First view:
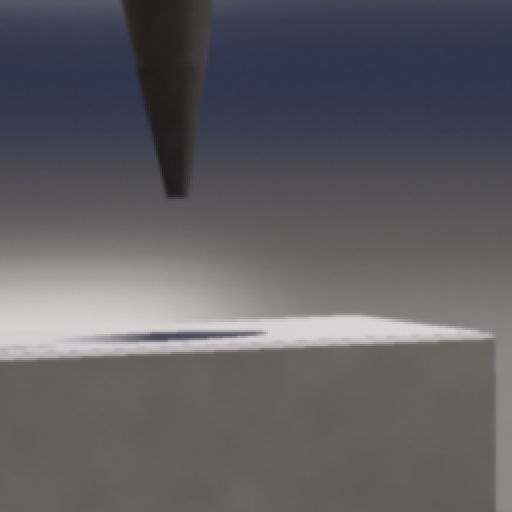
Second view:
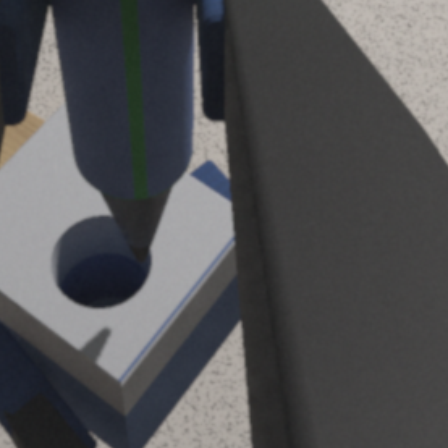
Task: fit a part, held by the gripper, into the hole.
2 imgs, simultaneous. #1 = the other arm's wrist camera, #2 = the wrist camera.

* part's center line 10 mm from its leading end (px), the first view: (170, 68)

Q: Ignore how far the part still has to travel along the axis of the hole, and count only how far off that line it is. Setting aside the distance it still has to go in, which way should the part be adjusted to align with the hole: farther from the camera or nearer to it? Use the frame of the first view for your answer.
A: Farther

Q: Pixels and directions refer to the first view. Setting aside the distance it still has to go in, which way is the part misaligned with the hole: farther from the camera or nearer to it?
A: Nearer
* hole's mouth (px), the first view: (160, 336)
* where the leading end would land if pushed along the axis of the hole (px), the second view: (143, 284)

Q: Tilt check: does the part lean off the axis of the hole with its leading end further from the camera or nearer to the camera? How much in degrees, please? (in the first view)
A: 0°
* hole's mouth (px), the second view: (101, 260)
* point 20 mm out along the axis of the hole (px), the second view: (94, 212)
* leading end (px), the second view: (141, 258)
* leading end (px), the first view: (177, 197)
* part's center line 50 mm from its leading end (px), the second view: (130, 110)
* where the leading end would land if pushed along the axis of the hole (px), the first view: (184, 340)

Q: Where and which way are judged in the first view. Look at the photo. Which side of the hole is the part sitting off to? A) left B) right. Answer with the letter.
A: B

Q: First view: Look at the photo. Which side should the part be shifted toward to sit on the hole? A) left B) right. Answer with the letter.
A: A
